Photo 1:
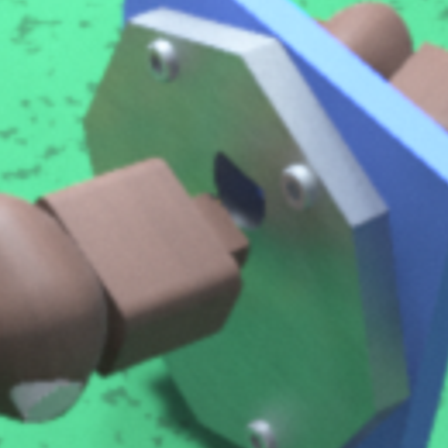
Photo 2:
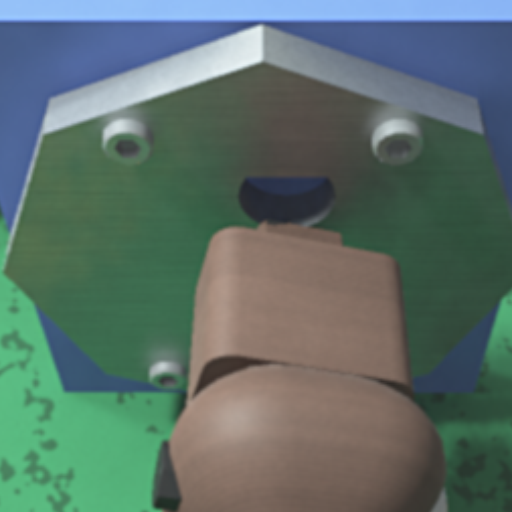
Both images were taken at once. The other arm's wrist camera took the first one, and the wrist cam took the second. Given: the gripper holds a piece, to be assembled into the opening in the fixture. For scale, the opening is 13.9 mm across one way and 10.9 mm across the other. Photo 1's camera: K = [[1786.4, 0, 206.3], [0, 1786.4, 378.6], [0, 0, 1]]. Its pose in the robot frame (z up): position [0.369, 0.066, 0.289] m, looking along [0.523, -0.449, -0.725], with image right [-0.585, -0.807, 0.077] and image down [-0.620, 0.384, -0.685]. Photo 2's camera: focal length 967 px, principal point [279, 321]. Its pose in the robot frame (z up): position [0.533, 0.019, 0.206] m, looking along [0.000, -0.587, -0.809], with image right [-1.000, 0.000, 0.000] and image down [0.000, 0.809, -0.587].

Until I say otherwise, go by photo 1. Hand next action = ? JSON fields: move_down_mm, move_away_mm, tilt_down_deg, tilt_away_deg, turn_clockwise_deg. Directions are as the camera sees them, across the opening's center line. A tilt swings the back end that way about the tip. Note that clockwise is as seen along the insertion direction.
{"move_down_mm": -5.4, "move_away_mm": -4.0, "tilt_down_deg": 3, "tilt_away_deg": 3, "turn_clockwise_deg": -15}
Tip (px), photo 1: [224, 231]
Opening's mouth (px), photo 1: [238, 188]
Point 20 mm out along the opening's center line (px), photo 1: [134, 232]
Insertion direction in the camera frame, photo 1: [0.81, -0.38, 0.45]
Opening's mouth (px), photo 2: [286, 197]
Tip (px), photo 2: [296, 243]
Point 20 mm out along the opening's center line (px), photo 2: [287, 310]
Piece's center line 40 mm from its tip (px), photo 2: [299, 483]
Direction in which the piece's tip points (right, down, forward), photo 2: [0.00, -0.77, 0.64]
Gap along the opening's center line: 3.1 mm
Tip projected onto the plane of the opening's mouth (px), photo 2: [296, 227]
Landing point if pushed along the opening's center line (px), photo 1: [240, 225]
